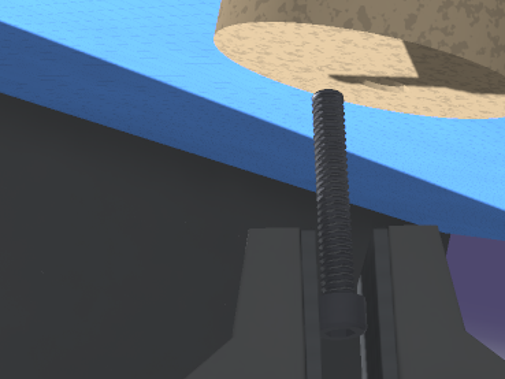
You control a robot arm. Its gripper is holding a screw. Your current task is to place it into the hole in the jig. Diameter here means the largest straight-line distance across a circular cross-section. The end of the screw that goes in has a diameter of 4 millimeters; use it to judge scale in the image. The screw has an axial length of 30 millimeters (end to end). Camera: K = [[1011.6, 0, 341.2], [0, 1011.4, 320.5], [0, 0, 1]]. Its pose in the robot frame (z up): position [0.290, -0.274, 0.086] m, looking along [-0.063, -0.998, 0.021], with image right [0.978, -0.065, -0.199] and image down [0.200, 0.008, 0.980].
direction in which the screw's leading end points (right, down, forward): [-0.05, -0.96, 0.29]

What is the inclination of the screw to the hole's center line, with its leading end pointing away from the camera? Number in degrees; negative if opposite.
19

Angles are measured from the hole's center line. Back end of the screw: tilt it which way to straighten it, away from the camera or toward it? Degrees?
Away from the camera, 19°

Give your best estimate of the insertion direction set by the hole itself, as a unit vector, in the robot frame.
[0.00, 0.00, -1.00]
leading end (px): (327, 96)
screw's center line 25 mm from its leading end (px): (338, 292)
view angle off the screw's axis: 61°

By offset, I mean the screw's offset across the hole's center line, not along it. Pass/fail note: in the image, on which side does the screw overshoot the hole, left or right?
Left

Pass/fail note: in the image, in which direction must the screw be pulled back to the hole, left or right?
Right
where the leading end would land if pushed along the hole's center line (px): (331, 78)

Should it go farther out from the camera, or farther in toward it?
Farther in toward the camera, 3 mm.

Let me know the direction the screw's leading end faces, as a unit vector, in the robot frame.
[-0.26, -0.29, -0.92]
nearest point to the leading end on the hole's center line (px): (378, 102)

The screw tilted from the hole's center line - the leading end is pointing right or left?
left

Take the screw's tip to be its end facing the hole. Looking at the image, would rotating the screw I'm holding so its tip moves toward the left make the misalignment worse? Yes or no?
Yes

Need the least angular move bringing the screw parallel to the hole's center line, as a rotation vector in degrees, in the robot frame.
[17, -15, 0]
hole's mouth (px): (381, 84)

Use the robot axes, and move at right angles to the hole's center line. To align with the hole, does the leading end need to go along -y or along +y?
+y
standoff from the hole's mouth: 2 mm

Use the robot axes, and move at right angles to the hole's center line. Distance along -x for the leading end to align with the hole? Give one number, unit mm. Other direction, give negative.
-6
